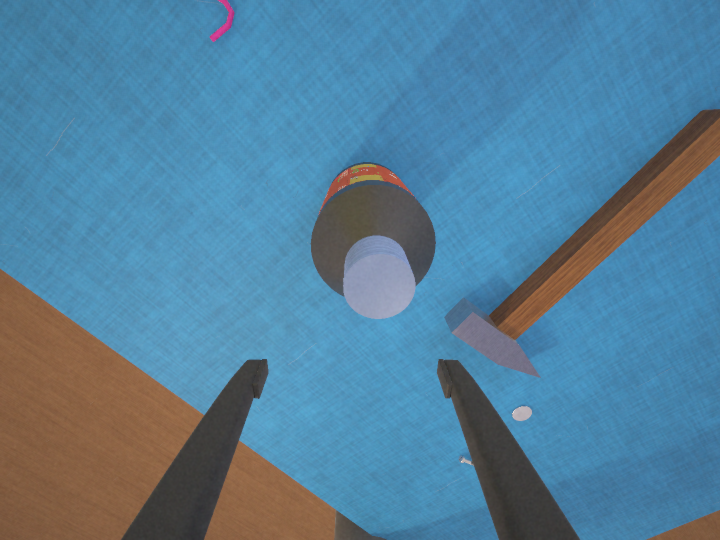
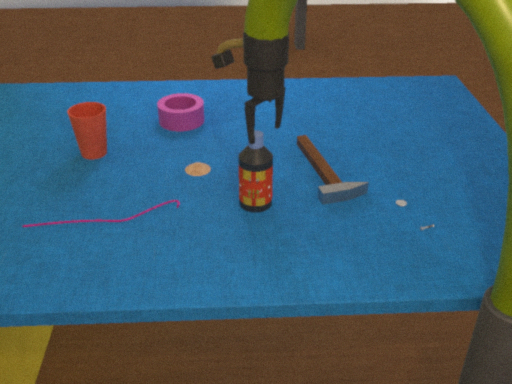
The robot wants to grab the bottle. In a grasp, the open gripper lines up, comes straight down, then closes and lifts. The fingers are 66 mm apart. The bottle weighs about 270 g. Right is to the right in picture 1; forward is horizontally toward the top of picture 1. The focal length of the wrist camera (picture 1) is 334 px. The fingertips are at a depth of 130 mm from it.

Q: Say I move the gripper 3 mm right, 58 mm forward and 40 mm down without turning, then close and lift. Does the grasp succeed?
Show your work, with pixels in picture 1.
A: Open fingertips: (282, 195) and (435, 197)
Their height above the table: 121 mm
Way in: clear.
Between the pads: nothing. They close 7 mm to the side of it.
Answer: No
